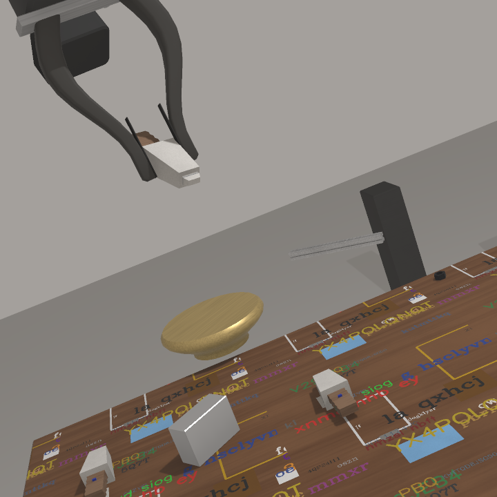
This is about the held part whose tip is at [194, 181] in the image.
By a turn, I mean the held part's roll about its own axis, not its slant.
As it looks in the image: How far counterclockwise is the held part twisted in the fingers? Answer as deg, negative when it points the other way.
-10.8
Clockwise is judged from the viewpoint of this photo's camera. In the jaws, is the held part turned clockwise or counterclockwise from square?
clockwise
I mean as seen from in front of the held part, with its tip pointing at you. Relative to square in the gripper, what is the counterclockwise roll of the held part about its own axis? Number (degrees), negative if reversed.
-10.8
